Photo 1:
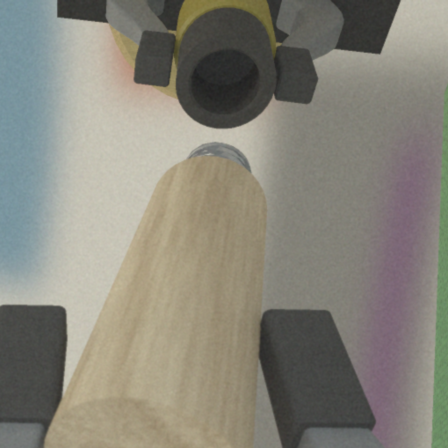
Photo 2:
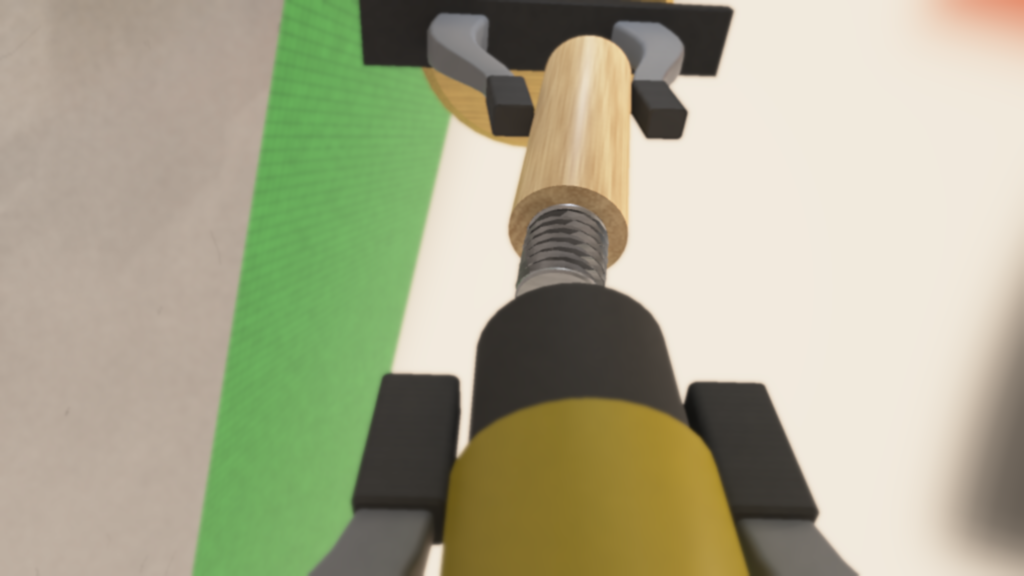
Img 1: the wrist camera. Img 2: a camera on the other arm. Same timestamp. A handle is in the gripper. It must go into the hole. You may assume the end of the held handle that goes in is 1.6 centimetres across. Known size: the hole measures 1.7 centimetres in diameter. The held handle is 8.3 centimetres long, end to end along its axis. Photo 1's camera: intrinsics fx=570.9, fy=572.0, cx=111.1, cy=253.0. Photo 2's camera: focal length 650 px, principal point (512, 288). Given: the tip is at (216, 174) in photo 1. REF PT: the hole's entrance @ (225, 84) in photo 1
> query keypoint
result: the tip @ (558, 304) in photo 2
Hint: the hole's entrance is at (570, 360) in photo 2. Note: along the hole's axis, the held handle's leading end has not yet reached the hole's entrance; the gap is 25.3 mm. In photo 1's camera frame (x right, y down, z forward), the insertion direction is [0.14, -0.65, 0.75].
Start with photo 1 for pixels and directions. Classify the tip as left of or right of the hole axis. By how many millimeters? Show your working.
Tip at (216, 174), hole at (225, 84)
Gap along the axis ≈ 25.3 mm
Pushed straight in, it lands at (216, 121)
Its miss has a component of 9.4 px left
Scale that way ≈ 4.01 px/mm
Offset = 9.4 / 4.01 = 2.3 mm
=> left, 2.3 mm
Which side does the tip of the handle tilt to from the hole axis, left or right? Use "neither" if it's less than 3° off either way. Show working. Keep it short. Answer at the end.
Tip at (216, 174)
50 mm back along its center line: (185, 300)
If it were straight, that would be at (217, 342)
The difference has a component of 29.7 px left
At about 6.39 px/mm, that's 29.7 / 6.39 = 4.6 mm
Its rear end leans asin(4.6 / 50) = 5° that way, so its tip points right
=> right
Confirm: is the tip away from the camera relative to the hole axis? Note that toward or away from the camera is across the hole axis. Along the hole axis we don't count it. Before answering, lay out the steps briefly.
Photo 1: tip at (216, 174), hole at (225, 84)
Photo 2: tip at (558, 304), hole at (570, 360)
Let g be the gap along the axis, d the offset away from photo 1's camera, and s the offset to the right in photo 1
s ≈ -2.3 mm
In photo 1 it looks 19.4 mm out along the axis: 0.41 g + 0.91 d + 0.02 s = 19.4
In photo 2 it looks 9.6 mm out along the axis: 0.67 g - 0.7 d + 0.25 s = 9.6
Solving: g = 25.5 mm, d = 9.9 mm
=> yes
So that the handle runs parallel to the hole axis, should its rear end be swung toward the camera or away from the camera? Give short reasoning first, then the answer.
If it were straight, the handle would be seen about 33° from end-on
It's seen about 23° from end-on
Its rear end leans 33 - 23 = 10° toward the camera, so its tip points away from the camera
=> away
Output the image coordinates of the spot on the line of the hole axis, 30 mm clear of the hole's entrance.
(227, 145)
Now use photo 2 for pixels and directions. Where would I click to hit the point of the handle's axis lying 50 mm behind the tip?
(578, 146)
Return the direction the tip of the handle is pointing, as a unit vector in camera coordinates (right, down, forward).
[-0.14, 0.69, -0.71]
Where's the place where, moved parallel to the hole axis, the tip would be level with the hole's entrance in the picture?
(566, 414)
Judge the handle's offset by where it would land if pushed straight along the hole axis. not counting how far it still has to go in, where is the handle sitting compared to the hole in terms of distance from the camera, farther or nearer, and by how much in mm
farther, 10.1 mm
